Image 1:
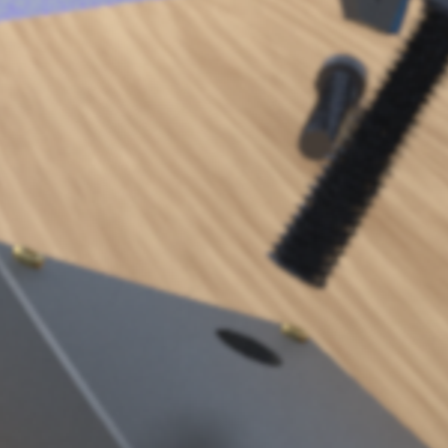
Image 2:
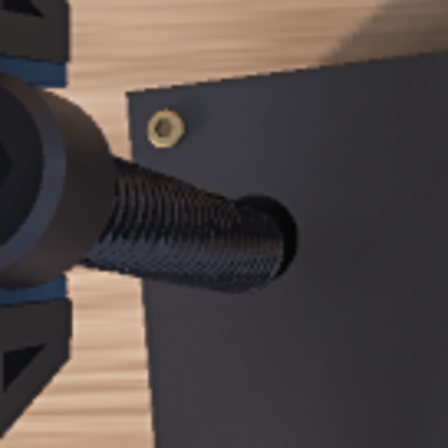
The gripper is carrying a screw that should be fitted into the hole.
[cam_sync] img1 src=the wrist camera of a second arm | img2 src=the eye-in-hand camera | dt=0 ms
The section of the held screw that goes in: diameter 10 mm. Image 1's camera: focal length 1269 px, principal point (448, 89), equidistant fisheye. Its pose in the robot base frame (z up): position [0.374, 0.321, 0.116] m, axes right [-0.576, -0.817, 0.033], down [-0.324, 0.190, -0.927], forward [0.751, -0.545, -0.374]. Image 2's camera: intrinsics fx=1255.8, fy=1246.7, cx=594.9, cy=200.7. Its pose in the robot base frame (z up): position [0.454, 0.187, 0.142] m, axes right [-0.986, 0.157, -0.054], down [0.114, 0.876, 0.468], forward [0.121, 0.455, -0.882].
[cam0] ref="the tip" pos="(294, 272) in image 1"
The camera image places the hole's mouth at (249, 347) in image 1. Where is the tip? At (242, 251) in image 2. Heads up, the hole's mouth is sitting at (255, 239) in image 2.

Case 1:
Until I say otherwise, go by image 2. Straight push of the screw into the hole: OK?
Not yet. Tilt the screw's tail end 5° toward the bottom of the picture, pivoting on its tip. Move the screw 1.4 mm toward the top of the picture and 4.6 mm to the far side. Then push it straight in.
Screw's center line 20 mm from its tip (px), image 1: (369, 150)
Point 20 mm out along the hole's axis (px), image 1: (310, 227)
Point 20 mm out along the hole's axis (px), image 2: (179, 233)
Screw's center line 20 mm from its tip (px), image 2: (155, 227)
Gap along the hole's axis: 14.1 mm
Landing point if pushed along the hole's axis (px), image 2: (290, 253)
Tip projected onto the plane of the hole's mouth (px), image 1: (251, 358)

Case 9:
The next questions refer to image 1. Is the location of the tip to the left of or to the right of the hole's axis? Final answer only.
Right
